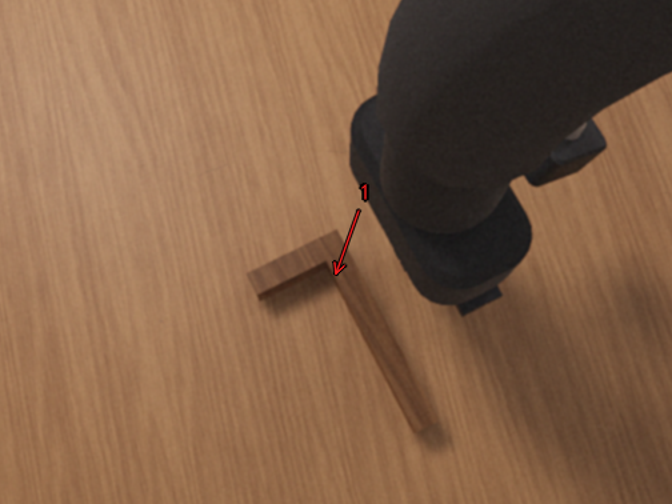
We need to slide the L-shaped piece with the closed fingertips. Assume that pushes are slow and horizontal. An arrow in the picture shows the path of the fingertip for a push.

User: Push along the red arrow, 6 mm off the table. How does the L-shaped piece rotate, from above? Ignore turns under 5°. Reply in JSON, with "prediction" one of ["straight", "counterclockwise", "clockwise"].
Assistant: {"prediction": "counterclockwise"}

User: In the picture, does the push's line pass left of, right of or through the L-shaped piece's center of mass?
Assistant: Left of it

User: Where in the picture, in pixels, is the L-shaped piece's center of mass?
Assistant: (351, 314)

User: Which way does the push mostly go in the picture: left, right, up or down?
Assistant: down

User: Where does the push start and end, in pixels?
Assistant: From (358, 210) to (335, 273)
